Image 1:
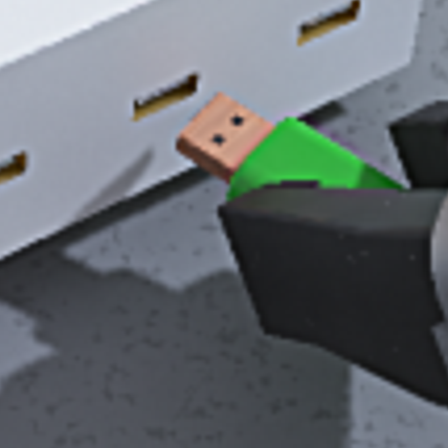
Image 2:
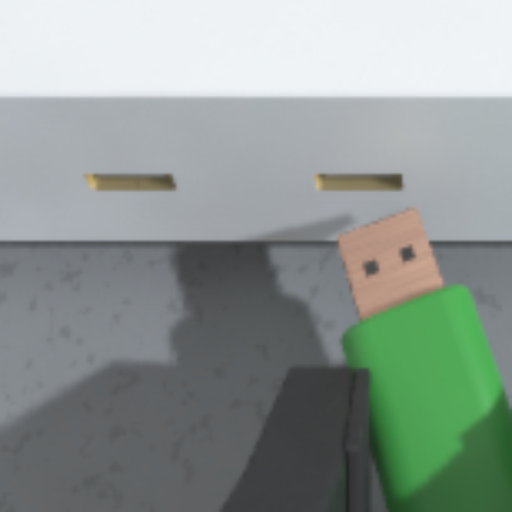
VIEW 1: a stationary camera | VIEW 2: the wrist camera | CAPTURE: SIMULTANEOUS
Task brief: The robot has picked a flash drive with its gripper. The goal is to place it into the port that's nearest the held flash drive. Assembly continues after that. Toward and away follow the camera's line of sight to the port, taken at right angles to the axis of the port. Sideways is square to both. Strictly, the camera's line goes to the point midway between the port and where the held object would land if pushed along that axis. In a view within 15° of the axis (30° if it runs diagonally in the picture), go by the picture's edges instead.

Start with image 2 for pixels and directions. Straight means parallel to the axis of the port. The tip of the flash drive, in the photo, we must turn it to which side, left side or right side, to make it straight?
right
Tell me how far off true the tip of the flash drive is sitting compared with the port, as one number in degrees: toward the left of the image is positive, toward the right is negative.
21°
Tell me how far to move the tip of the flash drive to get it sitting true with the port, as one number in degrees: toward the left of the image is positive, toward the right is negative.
-21°
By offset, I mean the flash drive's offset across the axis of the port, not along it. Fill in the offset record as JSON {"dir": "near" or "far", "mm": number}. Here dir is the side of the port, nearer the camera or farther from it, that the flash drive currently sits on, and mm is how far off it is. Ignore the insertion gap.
{"dir": "far", "mm": 2.2}
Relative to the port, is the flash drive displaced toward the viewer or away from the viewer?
Away from the viewer
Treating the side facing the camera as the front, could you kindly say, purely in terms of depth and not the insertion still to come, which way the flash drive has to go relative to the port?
Toward the front
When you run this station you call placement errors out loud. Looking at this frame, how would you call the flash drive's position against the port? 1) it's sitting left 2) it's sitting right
2
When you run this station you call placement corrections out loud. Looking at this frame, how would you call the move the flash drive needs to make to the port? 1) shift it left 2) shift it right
1
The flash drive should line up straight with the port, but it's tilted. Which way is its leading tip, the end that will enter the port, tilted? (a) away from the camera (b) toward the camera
b
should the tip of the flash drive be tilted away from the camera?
yes
